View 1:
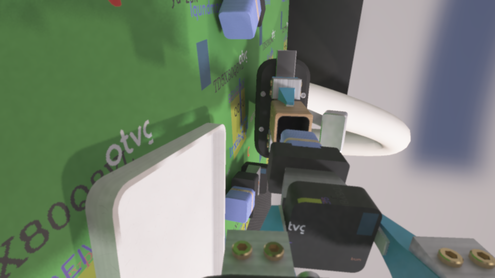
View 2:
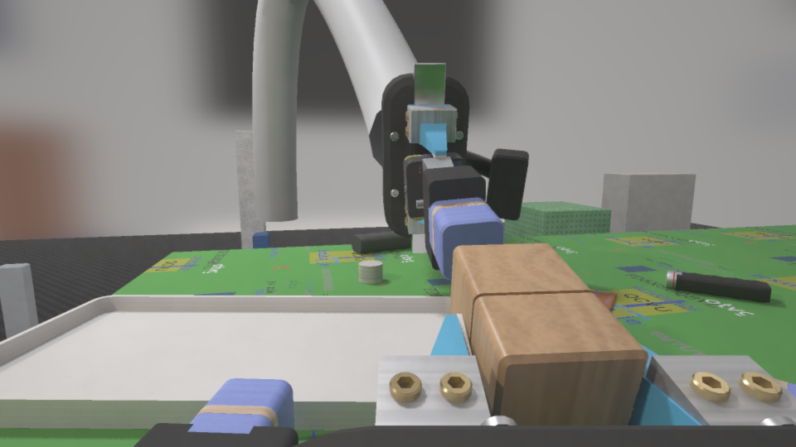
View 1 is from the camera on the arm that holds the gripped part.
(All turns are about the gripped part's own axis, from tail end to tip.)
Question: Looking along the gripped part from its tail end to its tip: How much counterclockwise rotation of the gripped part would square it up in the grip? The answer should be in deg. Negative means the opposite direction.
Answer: 3.6
